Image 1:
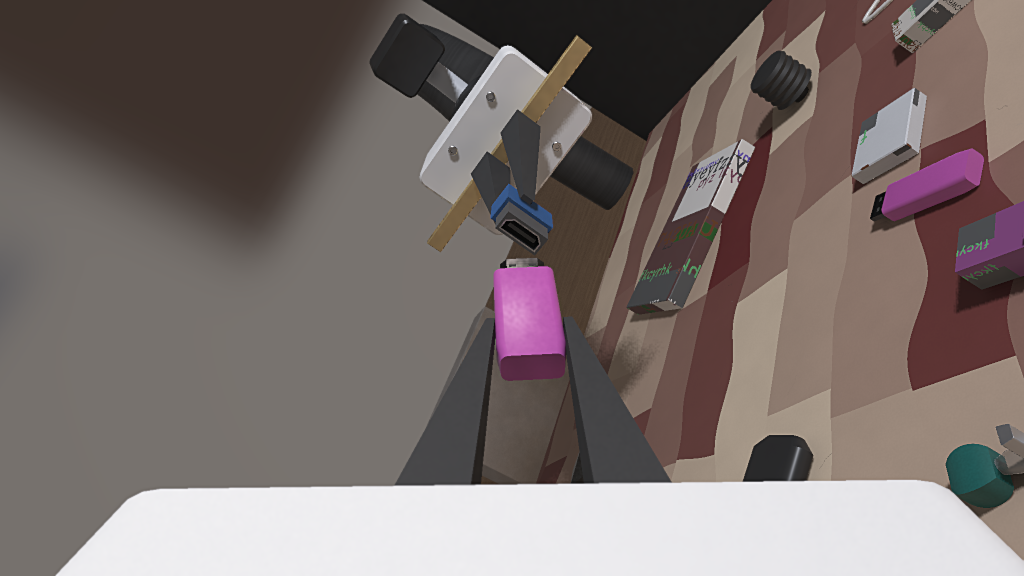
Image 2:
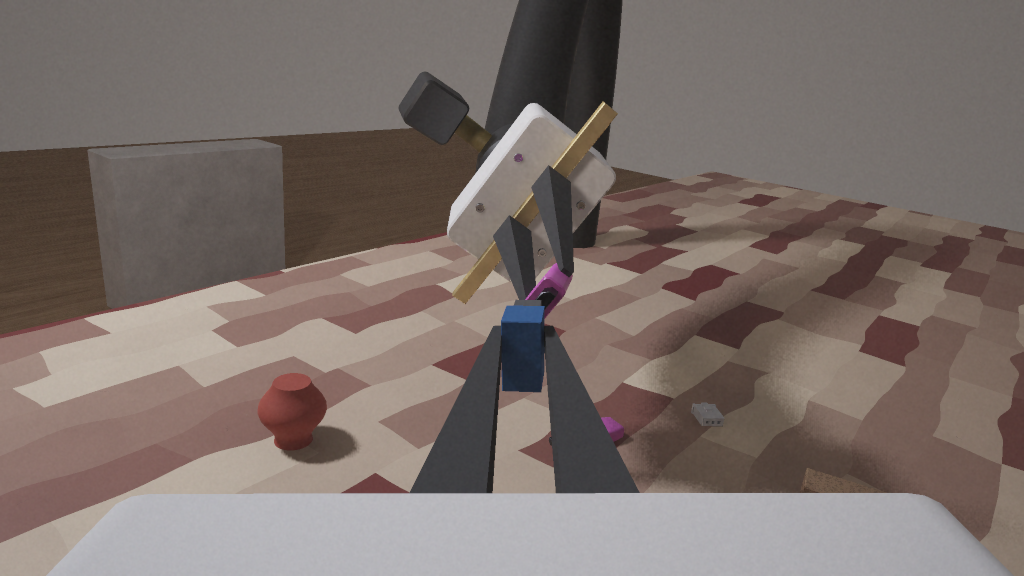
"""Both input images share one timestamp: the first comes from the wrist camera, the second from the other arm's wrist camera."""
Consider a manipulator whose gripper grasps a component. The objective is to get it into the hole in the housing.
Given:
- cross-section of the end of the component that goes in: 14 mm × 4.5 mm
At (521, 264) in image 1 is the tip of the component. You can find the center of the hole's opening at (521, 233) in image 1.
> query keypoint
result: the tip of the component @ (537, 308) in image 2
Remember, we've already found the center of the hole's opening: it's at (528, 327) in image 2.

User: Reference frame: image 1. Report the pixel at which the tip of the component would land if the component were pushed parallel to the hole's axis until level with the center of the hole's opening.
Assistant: (521, 238)
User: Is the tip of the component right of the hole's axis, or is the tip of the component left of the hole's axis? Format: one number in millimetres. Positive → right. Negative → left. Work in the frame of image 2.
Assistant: +1.4
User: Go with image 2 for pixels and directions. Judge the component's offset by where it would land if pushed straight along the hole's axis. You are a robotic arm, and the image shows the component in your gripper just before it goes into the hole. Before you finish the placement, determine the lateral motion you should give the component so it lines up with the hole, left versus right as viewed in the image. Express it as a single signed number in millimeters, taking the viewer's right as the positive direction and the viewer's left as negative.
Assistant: -1.4 mm
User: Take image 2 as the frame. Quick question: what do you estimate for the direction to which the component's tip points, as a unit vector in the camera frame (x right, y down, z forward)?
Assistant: [-0.16, 0.17, -0.97]
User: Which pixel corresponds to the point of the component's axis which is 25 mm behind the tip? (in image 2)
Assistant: (546, 294)
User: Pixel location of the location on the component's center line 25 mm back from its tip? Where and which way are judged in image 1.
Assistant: (526, 309)
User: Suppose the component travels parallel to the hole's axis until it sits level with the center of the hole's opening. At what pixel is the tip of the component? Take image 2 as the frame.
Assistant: (532, 330)
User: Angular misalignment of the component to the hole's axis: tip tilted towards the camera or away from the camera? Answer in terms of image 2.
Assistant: towards
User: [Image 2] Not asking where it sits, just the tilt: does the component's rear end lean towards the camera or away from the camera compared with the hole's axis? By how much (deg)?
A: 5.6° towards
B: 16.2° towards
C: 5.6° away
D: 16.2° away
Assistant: C
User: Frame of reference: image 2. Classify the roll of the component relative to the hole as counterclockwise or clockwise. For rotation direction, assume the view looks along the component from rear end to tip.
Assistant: counterclockwise
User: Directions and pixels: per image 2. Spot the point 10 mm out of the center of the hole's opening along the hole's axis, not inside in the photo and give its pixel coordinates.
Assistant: (531, 316)
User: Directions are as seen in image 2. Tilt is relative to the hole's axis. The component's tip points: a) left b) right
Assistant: a
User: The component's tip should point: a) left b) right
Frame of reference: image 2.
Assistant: b
